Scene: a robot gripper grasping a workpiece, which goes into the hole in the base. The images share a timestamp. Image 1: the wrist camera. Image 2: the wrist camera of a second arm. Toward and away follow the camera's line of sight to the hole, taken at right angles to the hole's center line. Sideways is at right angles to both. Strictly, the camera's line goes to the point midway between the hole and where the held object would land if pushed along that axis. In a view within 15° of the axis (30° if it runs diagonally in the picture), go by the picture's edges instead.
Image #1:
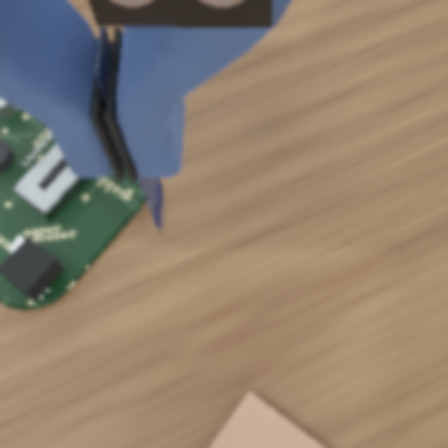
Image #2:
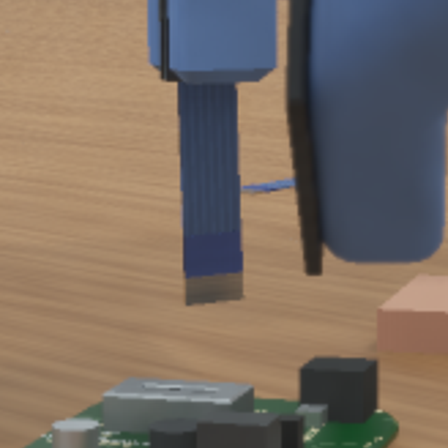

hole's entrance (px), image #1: (57, 169)
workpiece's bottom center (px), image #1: (163, 216)
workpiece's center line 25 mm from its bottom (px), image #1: (141, 158)
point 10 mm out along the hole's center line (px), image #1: (44, 148)
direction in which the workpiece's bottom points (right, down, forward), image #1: [0.03, 0.47, 0.88]
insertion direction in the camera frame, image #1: [0.00, 0.44, 0.90]
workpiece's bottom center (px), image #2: (214, 302)
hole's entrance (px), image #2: (178, 388)
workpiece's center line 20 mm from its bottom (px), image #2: (209, 163)
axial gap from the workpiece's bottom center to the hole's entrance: 6.1 mm
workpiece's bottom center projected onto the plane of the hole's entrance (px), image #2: (215, 343)
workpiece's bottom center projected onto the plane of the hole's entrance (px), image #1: (167, 227)

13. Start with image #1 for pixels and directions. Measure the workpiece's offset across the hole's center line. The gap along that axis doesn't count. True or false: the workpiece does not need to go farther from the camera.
False

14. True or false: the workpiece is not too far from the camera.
True

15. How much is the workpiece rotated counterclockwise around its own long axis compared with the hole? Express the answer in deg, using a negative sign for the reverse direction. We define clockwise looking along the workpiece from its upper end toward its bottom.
37

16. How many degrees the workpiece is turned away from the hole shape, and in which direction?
37° counterclockwise

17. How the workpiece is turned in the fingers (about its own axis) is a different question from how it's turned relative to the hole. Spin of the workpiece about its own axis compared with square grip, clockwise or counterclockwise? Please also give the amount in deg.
1 deg counterclockwise

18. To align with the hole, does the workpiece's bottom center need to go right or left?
left

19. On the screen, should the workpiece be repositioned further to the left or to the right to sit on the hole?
It should be repositioned further to the left.

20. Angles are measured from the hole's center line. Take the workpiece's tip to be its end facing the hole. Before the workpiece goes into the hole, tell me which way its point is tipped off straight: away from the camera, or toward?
Toward

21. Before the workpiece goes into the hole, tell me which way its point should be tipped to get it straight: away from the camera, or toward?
Away

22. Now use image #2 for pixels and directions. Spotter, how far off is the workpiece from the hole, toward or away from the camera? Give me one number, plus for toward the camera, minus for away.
-26.8 mm
